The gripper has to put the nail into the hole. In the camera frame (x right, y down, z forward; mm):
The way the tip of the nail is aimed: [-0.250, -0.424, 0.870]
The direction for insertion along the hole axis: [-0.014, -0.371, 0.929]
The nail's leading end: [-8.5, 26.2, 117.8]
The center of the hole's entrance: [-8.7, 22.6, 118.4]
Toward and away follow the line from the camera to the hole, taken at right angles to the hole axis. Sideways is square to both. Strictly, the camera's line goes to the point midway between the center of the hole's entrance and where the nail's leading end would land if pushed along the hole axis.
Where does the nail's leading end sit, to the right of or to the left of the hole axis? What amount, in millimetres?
0.5 mm right

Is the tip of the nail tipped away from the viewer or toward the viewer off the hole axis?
Toward

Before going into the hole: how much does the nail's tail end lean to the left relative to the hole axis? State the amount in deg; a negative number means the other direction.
-14

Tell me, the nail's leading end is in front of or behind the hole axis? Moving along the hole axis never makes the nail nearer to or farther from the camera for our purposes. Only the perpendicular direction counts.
Behind
